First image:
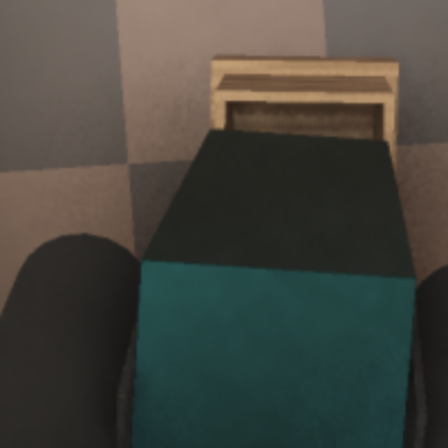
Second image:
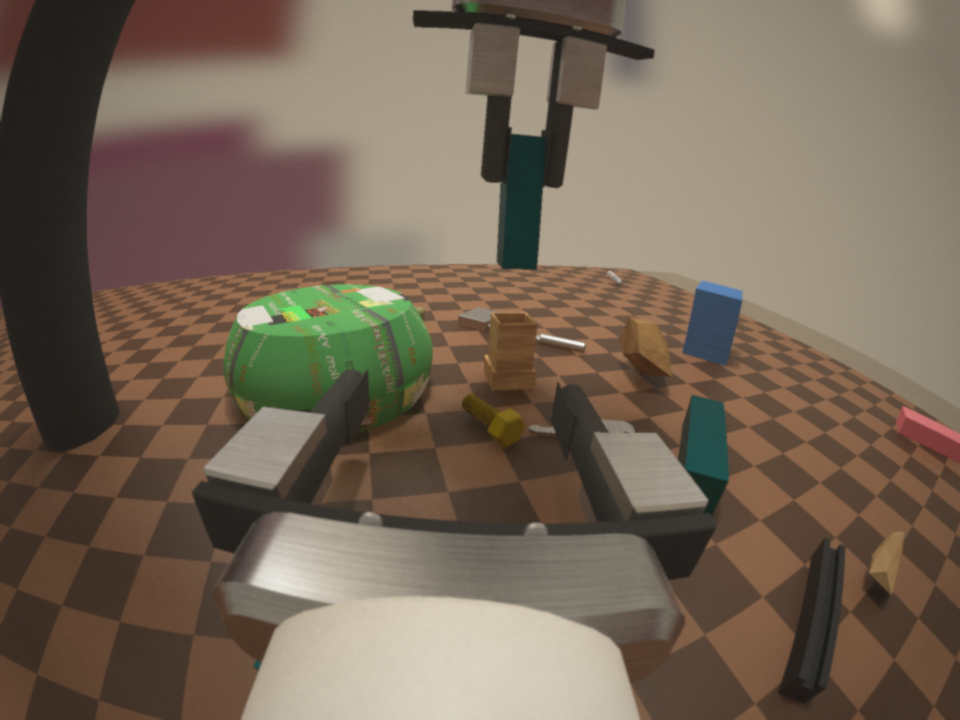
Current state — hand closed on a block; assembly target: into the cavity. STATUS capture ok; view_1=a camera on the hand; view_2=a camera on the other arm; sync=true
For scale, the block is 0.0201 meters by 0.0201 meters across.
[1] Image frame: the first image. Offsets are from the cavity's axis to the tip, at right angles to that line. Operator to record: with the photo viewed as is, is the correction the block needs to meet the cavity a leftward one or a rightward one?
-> Rightward
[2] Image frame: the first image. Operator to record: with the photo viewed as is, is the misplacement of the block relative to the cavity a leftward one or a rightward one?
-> Leftward
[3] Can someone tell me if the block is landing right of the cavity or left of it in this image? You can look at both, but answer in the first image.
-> It's landing left of it.
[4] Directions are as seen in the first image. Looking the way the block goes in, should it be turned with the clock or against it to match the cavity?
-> Against it
